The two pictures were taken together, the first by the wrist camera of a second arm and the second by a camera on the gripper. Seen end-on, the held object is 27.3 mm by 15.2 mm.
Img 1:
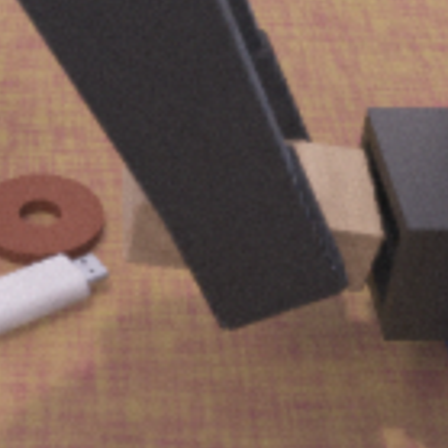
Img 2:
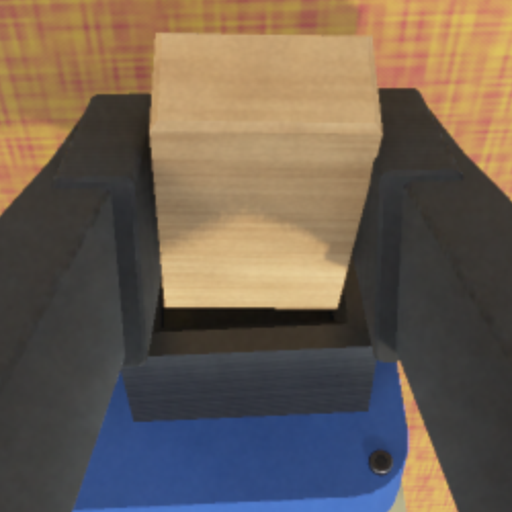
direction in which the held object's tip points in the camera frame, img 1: [0.98, 0.13, 0.13]
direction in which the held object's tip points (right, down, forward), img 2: [-0.03, 0.55, 0.83]
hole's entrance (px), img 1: (375, 221)
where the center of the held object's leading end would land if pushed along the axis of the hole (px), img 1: (373, 220)
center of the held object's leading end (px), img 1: (365, 220)
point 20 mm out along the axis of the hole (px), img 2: (242, 199)
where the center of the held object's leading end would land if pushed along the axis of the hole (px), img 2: (250, 273)
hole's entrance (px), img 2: (245, 276)

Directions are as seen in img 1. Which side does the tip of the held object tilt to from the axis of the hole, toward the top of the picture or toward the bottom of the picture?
down

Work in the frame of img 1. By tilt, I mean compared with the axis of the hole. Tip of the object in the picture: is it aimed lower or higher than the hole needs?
lower
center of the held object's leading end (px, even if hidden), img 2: (250, 267)

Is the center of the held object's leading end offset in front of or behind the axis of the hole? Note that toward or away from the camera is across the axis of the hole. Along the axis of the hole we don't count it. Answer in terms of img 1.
behind
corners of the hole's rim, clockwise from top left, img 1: (367, 149), (396, 234), (382, 296), (356, 210)

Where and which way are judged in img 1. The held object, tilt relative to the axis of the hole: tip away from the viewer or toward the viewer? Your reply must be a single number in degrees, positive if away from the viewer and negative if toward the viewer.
3

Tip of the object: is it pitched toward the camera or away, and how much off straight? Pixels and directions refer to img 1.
Away, 3°
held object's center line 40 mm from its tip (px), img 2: (262, 123)
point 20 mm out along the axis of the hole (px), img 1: (278, 222)
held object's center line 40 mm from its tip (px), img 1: (174, 194)

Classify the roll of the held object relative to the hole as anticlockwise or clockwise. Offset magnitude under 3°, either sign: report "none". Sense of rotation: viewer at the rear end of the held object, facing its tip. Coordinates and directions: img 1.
none
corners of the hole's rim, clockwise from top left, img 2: (161, 241), (325, 234), (334, 313), (159, 321)

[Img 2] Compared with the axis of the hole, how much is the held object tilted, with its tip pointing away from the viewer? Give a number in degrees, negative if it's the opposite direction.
8

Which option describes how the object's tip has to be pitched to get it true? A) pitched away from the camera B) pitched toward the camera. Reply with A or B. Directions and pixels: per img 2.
B
